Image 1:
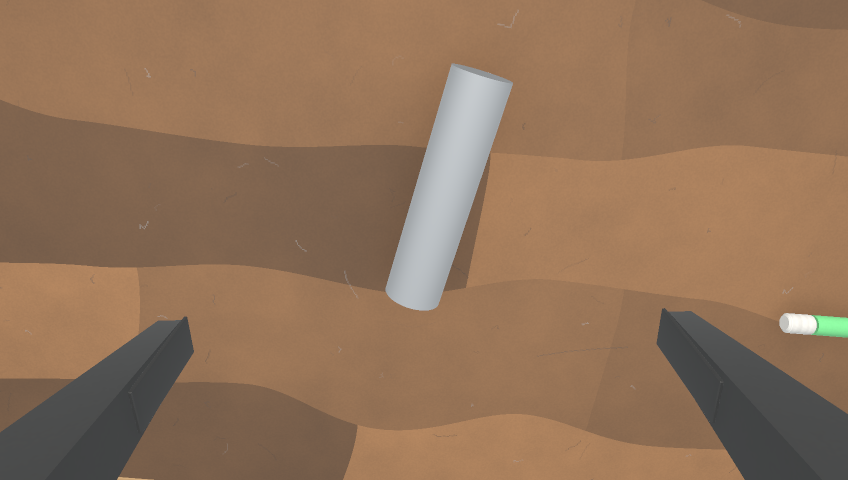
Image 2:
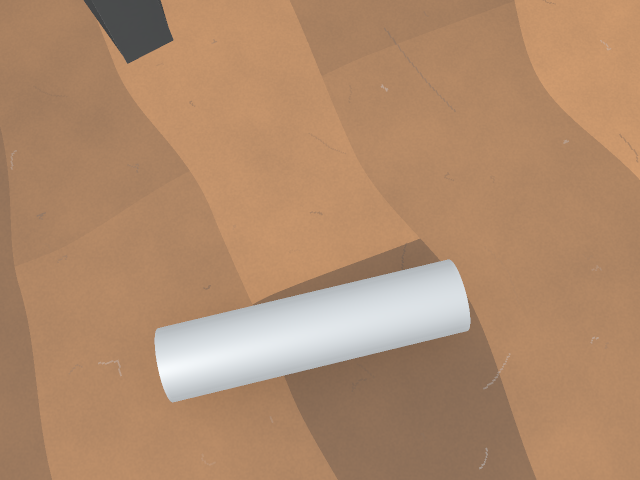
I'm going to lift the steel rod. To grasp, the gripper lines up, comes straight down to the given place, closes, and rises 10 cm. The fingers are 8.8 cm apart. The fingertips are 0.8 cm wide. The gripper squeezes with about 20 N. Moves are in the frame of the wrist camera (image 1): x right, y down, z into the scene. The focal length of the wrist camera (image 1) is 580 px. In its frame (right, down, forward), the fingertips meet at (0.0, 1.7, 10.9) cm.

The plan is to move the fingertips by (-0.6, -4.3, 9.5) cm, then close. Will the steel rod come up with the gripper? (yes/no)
yes

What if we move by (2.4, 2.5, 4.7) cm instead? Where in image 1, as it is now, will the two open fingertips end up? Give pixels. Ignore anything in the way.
(349, 398) and (676, 393)
